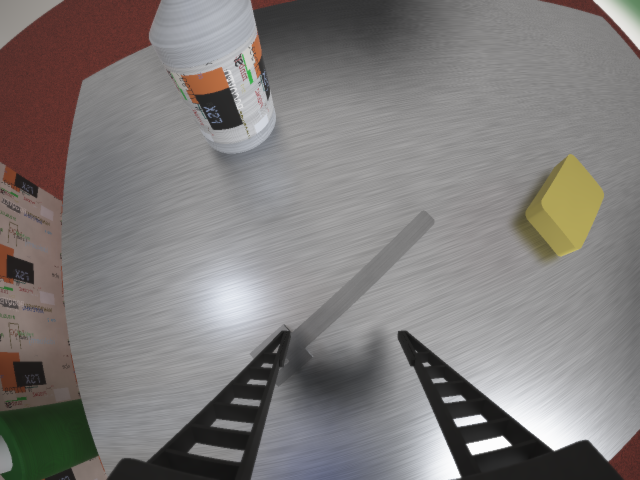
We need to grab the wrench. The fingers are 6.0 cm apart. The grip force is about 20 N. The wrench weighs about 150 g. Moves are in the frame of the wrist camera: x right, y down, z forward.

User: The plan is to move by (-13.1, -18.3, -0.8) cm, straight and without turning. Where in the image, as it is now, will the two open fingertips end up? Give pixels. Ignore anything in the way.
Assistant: (113, 57) and (185, 39)

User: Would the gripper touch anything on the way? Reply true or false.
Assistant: true
